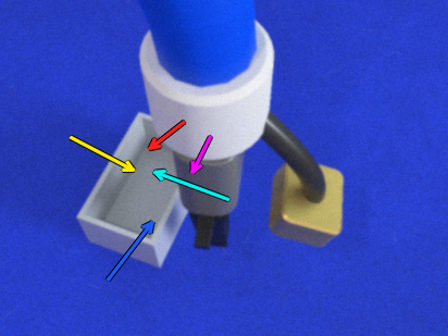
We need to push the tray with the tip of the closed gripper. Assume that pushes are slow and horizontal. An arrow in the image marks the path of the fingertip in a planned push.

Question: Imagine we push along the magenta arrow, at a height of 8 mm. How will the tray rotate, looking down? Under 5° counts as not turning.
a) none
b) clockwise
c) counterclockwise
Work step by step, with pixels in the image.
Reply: The push goes from [210, 137] to [192, 171].
In the image, it goes mostly down.
The center of mass is at [150, 191]. Projected to the push's height, it's at [151, 196].
The push's line passes right of the center of mass.
Pushing down, right of the center of mass, turns it clockwise.
Answer: b
